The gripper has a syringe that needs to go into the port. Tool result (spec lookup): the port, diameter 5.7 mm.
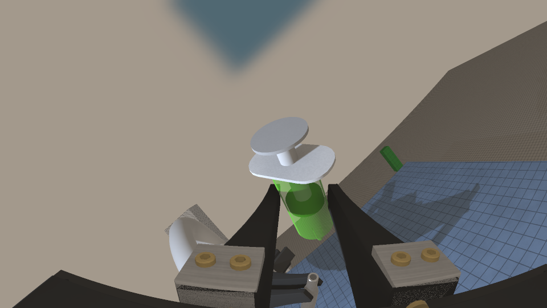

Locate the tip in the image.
(320, 237)

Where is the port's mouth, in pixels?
(313, 276)

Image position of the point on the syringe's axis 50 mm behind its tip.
(297, 181)

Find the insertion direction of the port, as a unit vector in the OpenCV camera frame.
[0.04, 0.83, 0.56]

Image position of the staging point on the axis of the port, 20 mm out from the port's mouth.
(315, 264)

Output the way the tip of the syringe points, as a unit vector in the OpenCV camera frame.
[0.34, 0.77, 0.54]

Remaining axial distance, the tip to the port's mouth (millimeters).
55.2 mm

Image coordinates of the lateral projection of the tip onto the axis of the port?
(320, 234)

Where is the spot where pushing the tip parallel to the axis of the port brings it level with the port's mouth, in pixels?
(313, 279)

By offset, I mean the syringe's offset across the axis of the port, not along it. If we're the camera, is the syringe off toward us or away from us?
toward us

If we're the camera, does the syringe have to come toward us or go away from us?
away from us

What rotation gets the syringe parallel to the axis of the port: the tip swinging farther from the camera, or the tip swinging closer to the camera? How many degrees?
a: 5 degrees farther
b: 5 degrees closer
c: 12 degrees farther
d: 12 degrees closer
b

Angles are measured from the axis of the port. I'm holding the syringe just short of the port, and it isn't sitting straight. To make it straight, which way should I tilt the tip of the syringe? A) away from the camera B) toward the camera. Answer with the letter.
B

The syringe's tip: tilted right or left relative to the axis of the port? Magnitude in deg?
Right, 17 degrees

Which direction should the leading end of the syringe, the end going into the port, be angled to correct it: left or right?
left
